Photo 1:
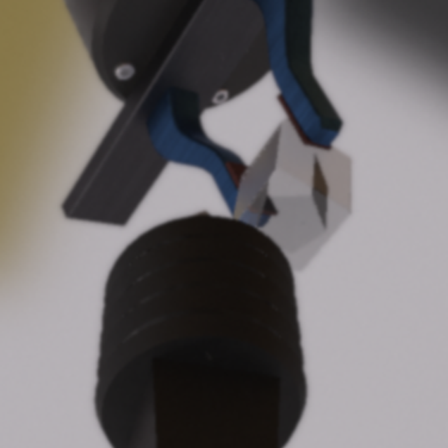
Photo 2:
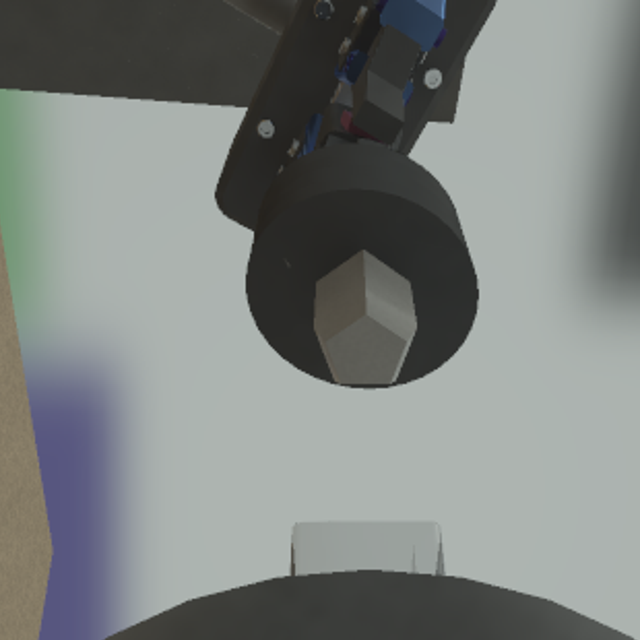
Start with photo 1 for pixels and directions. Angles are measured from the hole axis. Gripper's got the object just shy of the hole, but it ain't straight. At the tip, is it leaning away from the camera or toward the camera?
Toward

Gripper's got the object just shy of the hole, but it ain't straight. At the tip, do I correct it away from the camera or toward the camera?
Away

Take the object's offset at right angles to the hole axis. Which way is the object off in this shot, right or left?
It's off to the left.

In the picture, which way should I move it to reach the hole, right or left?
right

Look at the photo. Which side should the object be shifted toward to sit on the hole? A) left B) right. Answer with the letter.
B

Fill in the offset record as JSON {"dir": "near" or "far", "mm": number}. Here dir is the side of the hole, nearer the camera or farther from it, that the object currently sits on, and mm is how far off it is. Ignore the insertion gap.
{"dir": "near", "mm": 8}

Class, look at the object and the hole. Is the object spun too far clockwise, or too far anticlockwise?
anticlockwise

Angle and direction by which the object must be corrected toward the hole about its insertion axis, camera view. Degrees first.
18° clockwise

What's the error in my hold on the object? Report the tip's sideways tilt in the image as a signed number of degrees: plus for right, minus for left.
-8°

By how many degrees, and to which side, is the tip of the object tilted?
8° to the left

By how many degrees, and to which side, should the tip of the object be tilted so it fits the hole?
8° to the right
